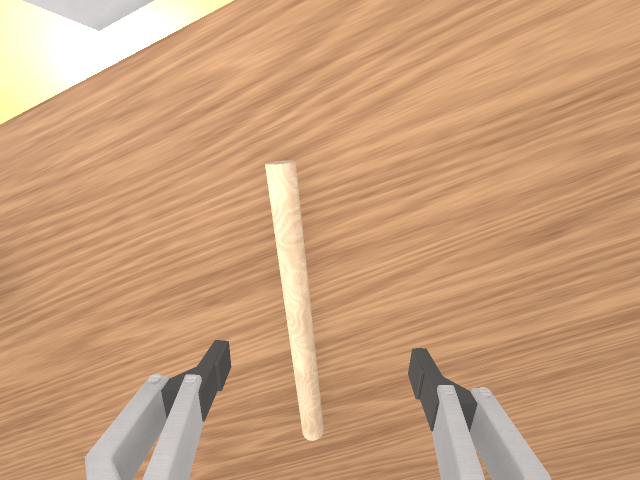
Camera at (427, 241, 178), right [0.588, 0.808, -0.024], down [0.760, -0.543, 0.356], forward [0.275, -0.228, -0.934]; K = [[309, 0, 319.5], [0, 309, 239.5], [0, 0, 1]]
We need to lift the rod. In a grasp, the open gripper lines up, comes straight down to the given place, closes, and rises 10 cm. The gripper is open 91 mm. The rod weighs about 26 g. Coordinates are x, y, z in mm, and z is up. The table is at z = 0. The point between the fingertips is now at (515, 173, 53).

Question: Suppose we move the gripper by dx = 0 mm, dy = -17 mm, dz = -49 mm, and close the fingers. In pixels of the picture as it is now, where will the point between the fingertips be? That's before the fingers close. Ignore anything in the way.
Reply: (300, 316)

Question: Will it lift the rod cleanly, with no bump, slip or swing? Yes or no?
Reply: Yes
